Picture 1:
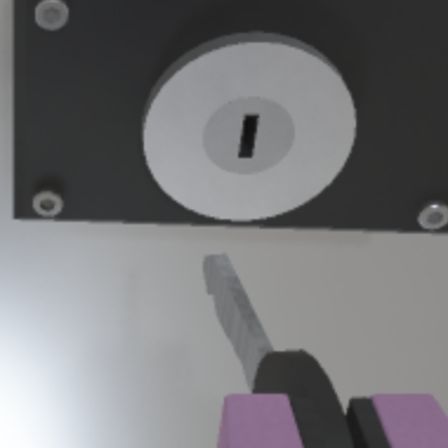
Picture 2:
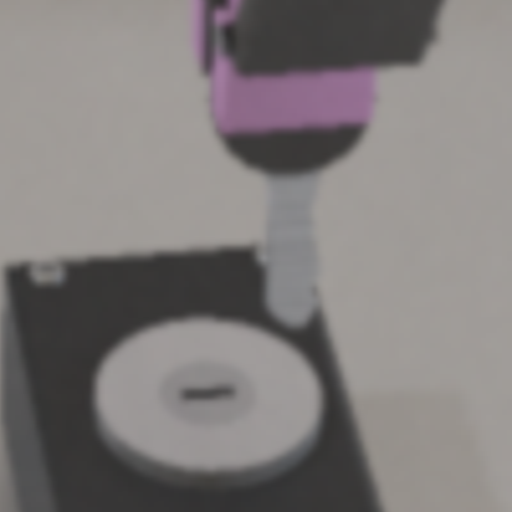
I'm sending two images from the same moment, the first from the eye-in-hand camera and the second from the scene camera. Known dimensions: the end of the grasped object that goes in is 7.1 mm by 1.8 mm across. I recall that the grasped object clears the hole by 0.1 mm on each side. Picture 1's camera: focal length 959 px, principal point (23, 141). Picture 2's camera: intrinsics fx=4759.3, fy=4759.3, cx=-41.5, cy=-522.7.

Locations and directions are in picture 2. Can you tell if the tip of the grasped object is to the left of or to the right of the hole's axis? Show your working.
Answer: Tip at (294, 321), hole at (208, 393)
Gap along the axis ≈ 16.6 mm
Pushed straight in, it lands at (289, 419)
Its miss has a component of 82.3 px to the right
Scale that way ≈ 7.52 px/mm
Offset = 82.3 / 7.52 = 10.9 mm
Answer: Right
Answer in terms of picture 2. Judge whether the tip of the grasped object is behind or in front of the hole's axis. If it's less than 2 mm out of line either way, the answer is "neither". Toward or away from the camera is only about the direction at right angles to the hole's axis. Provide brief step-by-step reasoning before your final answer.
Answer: Picture 2: tip at (294, 321), hole at (208, 393)
Picture 1: tip at (210, 261), hole at (248, 136)
Let g be the gap along the axis, d the offset away from picture 2's camera, and s the offset to the right in picture 2
s ≈ 10.9 mm
In picture 2 it looks 9.9 mm out along the axis: 0.76 g + 0.65 d - 0.01 s = 9.9
In picture 1 it looks -9.3 mm across the axis (right is positive): 0.84 d - 0.54 s = -9.3
Solving: g = 16.6 mm, d = -4.1 mm
Answer: In front
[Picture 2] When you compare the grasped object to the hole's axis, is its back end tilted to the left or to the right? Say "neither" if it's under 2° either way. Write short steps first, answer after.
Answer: Tip at (294, 321)
20 mm back along its center line: (293, 186)
If it were straight, that would be at (301, 201)
The difference has a component of 8.8 px to the left
At about 7.75 px/mm, that's 8.8 / 7.75 = 1.1 mm
Its back end leans asin(1.1 / 20) = 3° that way, so its tip points to the right
Answer: Left
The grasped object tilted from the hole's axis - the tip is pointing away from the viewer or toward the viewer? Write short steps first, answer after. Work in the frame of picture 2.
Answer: Tip at (294, 321)
20 mm back along its center line: (293, 186)
If it were straight, that would be at (301, 201)
The difference has a component of 15.8 px away from the viewer
At about 4.85 px/mm, that's 15.8 / 4.85 = 3.3 mm
Its back end leans asin(3.3 / 20) = 9° that way, so its tip points toward the viewer
Answer: Toward
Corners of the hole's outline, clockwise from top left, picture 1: (244, 114), (259, 114), (252, 158), (237, 157)
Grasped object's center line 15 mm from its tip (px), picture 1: (245, 337)
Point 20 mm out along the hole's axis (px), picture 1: (271, 219)
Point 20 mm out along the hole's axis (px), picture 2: (213, 276)
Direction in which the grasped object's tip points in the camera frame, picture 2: [0.03, 0.94, 0.35]
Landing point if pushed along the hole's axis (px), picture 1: (197, 191)
